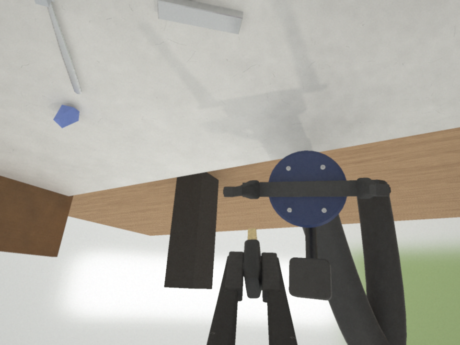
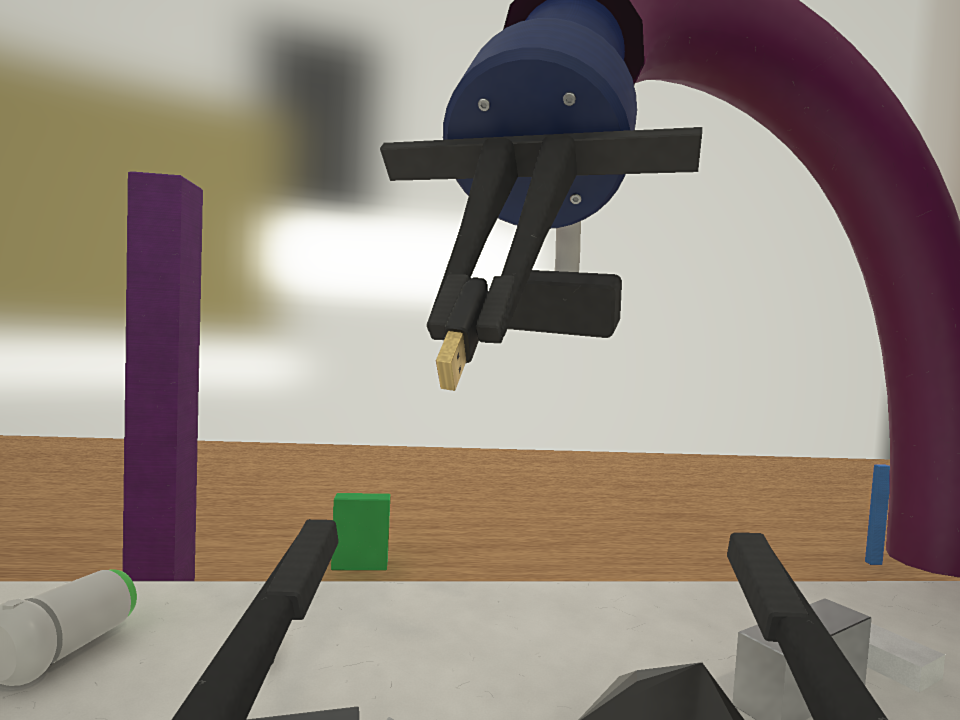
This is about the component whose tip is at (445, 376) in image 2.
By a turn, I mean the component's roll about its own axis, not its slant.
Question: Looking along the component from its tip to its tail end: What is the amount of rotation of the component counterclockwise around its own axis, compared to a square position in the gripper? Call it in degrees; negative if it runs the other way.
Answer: -6.1
